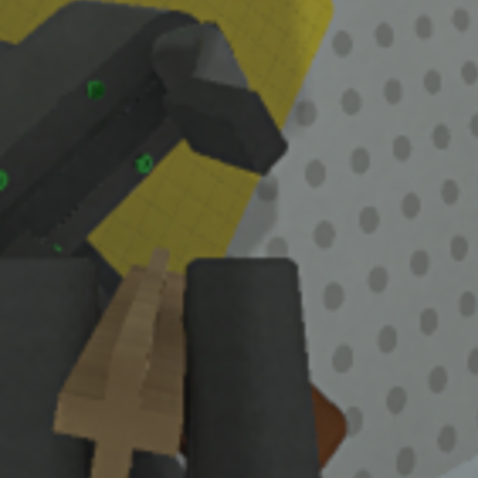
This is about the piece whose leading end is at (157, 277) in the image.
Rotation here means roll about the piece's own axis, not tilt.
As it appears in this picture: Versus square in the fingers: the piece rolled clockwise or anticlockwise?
clockwise
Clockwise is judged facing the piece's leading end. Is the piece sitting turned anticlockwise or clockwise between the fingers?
anticlockwise
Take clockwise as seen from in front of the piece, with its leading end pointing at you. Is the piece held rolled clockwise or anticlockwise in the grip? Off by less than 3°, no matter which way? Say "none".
anticlockwise
